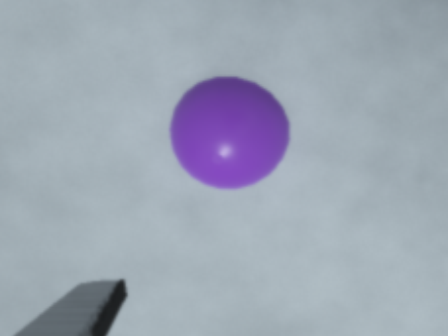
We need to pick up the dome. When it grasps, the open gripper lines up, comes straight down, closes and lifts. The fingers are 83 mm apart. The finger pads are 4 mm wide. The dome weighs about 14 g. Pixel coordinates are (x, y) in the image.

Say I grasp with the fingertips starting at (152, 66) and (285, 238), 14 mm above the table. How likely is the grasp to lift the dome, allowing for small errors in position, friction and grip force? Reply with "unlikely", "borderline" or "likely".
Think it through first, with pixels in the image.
Way in: clear.
The fingers overlap it by 8 mm from their tips.
They meet a corner or a slope.
That's too steep for friction to hold.
Answer: unlikely
